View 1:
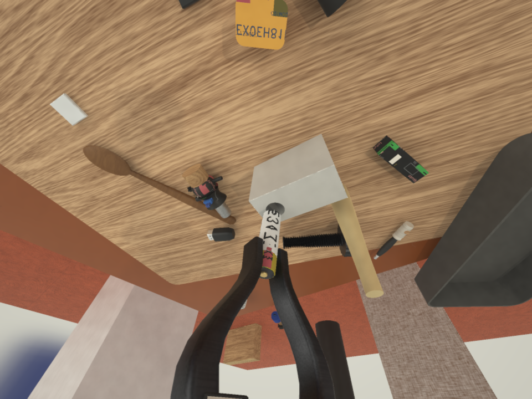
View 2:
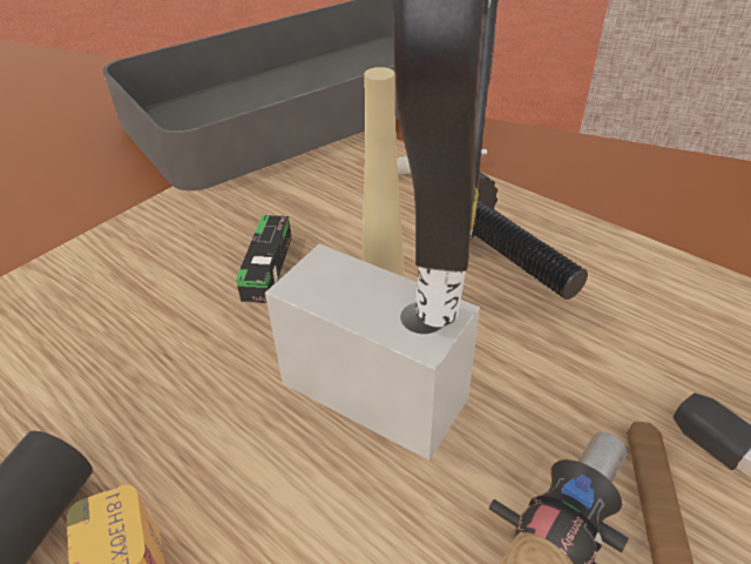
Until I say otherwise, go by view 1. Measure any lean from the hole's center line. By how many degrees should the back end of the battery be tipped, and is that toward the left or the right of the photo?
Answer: 5.0°, toward the right.
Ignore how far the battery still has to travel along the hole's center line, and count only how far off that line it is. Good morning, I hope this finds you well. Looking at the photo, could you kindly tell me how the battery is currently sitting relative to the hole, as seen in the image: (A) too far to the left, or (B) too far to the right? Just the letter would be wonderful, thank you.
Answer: A
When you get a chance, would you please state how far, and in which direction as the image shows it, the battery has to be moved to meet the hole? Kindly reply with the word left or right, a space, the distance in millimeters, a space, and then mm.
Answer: right 2 mm
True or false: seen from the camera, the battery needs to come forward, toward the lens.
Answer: True
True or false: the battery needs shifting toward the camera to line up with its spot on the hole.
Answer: True
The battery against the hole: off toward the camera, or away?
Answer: away
